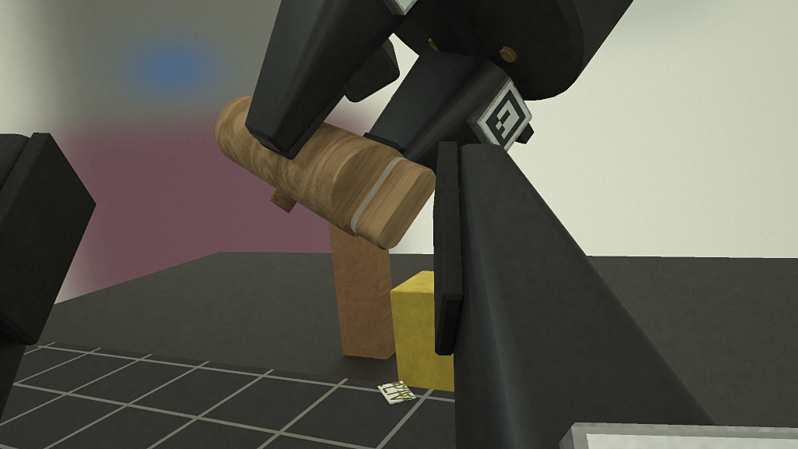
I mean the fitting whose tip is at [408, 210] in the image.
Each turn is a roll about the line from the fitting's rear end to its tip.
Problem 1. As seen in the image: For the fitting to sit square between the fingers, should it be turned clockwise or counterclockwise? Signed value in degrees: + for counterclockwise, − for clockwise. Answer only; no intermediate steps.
-4
